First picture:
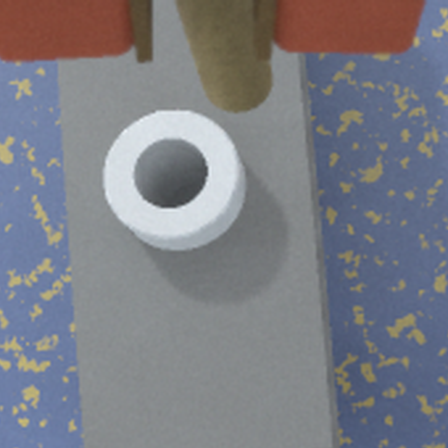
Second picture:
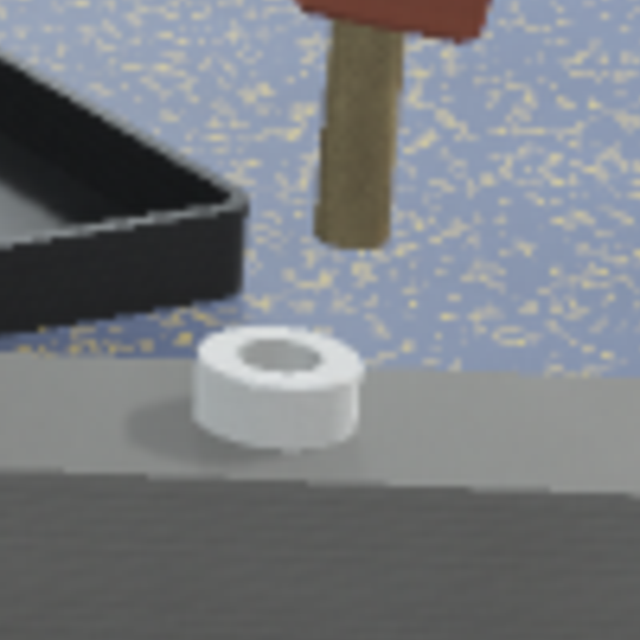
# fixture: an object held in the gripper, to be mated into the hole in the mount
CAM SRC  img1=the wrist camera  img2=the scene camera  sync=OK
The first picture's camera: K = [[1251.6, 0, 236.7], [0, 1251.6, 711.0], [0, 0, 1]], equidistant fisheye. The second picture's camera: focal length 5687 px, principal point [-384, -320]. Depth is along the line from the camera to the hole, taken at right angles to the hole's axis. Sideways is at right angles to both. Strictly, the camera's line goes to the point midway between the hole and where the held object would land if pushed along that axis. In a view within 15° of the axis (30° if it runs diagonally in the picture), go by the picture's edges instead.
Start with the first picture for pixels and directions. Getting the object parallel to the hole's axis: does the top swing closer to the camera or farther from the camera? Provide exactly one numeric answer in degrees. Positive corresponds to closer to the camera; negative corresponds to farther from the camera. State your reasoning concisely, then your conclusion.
Tip at [237, 80]
20 mm back along its center line: [223, 23]
If it were straight, that would be at [215, 23]
The difference has a component of 3.4 px closer to the camera
At about 7.97 px/mm, that's 3.4 / 7.97 = 0.4 mm
Its top leans asin(0.4 / 20) = 1° that way, so its tip points farther from the camera
So: -1
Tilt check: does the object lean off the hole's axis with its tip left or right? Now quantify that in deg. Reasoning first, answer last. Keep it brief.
Tip at [237, 80]
20 mm back along its center line: [223, 23]
If it were straight, that would be at [215, 23]
The difference has a component of 7.2 px right
At about 8.96 px/mm, that's 7.2 / 8.96 = 0.8 mm
Its top leans asin(0.8 / 20) = 2° that way, so its tip points left
So: Left, 2 degrees
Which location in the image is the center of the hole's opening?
[170, 173]
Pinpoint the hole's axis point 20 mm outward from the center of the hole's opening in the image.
[143, 133]
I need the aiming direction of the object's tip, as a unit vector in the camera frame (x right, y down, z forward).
[0.08, -0.16, 0.98]
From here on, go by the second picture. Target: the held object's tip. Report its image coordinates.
[351, 235]
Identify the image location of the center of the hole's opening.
[279, 355]
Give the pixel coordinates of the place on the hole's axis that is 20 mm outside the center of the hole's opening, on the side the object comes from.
[291, 200]
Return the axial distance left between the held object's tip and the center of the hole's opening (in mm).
20.5 mm
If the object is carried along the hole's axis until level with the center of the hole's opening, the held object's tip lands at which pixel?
[337, 397]
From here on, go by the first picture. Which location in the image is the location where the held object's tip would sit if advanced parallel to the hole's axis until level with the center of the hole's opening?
[255, 127]
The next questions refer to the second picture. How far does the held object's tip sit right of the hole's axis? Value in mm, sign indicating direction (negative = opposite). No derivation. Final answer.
7.3
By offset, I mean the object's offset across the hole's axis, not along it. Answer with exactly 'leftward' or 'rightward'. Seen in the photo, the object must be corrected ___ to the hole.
leftward
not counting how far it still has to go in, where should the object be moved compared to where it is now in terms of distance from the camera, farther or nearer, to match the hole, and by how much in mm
farther, 11.6 mm
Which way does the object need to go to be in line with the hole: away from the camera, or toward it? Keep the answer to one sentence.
It needs to go away from the camera.
